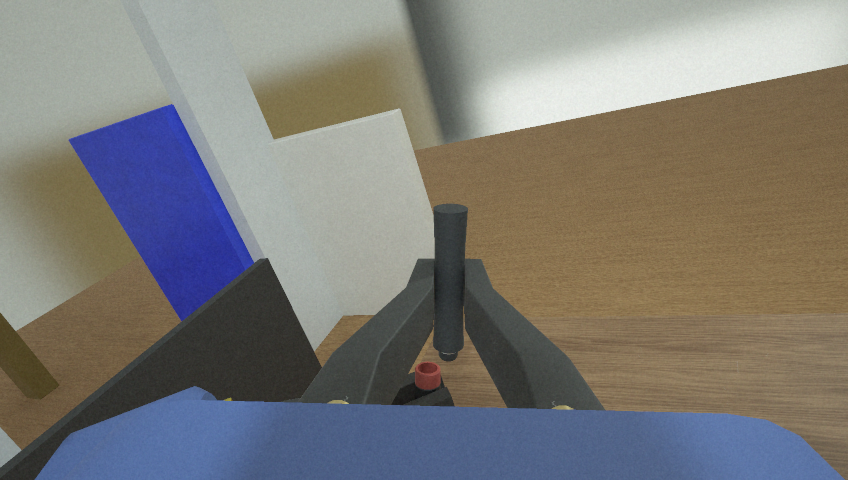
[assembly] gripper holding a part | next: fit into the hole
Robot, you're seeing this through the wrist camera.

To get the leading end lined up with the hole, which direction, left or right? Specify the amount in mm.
Left, 8 mm
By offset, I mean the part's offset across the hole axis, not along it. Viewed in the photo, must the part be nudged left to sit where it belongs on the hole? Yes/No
Yes
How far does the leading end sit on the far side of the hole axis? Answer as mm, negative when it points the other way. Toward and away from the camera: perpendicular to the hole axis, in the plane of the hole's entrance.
-5
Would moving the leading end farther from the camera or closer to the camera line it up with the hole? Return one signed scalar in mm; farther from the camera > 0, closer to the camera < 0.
5
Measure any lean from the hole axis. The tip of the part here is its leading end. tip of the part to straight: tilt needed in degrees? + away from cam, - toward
-4°
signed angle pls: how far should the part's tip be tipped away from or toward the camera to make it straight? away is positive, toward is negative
-4°
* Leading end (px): [448, 356]
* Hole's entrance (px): [427, 368]
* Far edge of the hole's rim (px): [427, 362]
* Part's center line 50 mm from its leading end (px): [450, 238]
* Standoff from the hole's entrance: 8 mm
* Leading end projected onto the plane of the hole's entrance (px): [447, 375]
